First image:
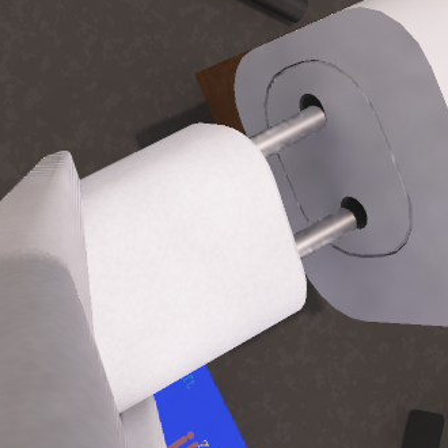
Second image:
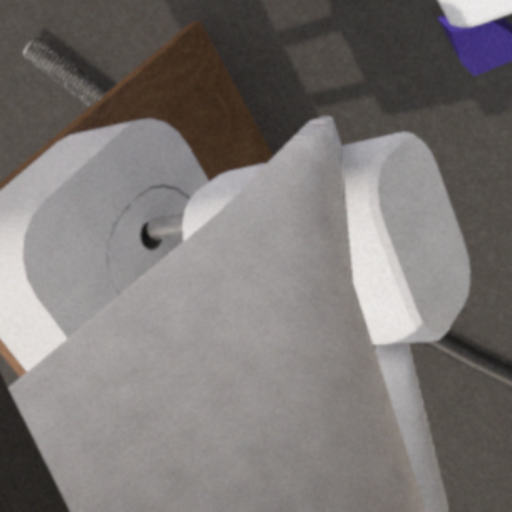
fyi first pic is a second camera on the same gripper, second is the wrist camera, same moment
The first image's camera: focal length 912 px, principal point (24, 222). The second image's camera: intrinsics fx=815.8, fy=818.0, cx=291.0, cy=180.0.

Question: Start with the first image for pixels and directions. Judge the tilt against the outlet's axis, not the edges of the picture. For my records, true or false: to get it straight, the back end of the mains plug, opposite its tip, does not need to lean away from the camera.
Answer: True
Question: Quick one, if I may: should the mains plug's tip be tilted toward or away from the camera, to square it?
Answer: Away
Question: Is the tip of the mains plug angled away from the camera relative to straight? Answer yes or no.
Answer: no
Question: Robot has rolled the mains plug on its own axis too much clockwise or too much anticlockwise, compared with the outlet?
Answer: clockwise
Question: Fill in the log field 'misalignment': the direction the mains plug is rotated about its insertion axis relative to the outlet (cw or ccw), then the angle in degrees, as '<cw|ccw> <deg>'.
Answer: cw 12
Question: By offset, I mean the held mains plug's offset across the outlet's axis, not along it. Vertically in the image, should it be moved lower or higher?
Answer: Higher
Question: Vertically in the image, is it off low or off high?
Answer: Low
